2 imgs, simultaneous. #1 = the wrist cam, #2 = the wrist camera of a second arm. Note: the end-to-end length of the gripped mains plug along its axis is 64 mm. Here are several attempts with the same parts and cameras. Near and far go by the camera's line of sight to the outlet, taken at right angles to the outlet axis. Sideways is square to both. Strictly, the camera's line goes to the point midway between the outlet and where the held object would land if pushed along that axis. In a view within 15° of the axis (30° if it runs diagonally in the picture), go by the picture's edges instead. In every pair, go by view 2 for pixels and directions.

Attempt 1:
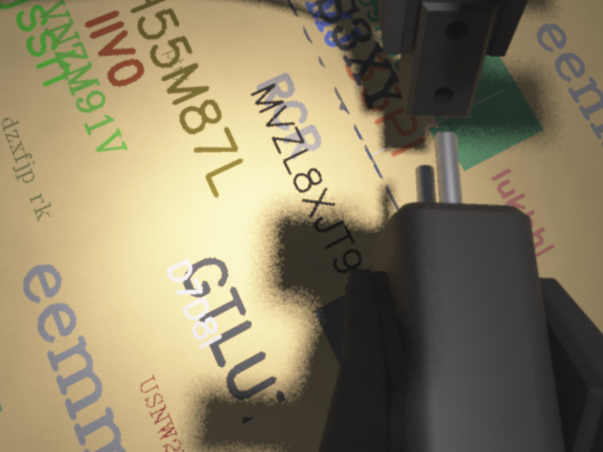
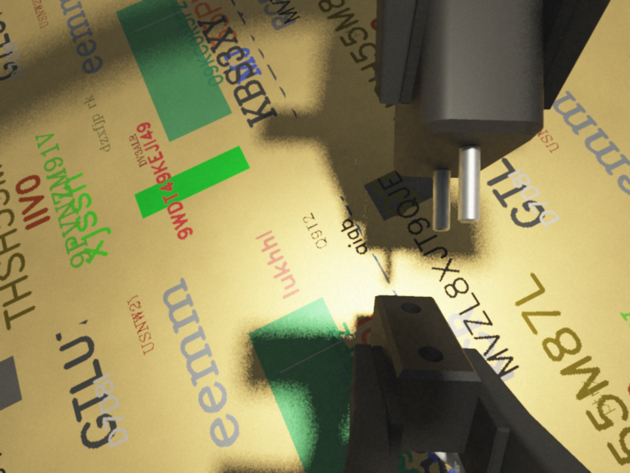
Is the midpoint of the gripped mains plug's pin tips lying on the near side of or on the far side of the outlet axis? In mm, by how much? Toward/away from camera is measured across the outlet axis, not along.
Far side, 9 mm

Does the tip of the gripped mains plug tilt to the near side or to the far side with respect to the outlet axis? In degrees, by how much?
Near side, 24 deg

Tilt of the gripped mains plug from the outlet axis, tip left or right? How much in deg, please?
Right, 8 deg
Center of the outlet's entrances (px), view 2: (419, 328)
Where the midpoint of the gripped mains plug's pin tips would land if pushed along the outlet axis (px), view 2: (437, 314)

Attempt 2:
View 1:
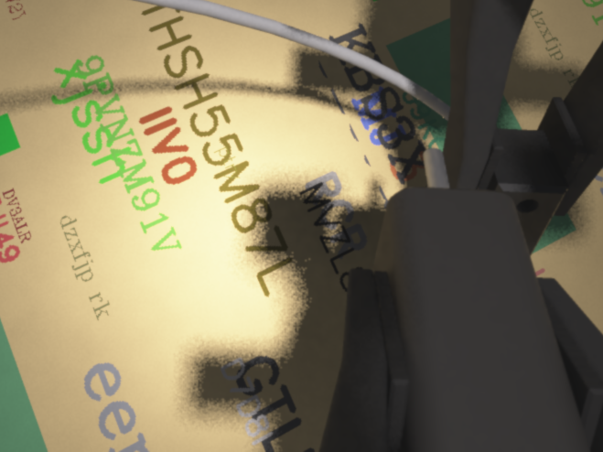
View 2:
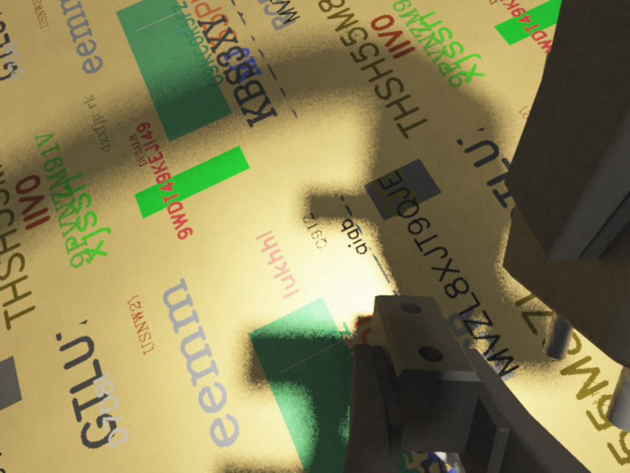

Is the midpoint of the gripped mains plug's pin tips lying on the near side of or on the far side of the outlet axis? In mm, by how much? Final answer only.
Near side, 1 mm

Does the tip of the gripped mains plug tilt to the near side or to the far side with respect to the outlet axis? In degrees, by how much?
Near side, 2 deg

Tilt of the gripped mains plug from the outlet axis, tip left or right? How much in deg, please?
Right, 1 deg
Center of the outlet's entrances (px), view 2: (419, 328)
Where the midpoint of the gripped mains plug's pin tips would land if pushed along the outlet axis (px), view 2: (581, 388)
